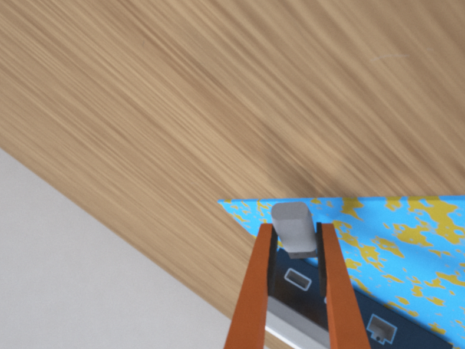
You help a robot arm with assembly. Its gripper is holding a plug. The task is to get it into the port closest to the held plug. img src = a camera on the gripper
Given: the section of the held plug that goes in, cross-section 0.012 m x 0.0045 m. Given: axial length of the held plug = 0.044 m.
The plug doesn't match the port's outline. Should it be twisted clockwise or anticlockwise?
clockwise
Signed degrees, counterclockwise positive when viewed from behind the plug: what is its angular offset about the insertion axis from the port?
+29
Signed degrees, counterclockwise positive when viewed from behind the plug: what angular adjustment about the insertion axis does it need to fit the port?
-29
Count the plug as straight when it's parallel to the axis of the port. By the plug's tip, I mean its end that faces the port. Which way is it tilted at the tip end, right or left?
right
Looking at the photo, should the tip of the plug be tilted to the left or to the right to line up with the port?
To the left.
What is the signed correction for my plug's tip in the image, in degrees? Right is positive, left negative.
-9°
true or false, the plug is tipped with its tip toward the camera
false
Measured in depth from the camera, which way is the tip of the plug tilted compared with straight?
Away from the camera
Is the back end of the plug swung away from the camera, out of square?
No
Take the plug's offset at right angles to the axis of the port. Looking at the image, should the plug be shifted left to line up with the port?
Yes
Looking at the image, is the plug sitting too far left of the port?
No
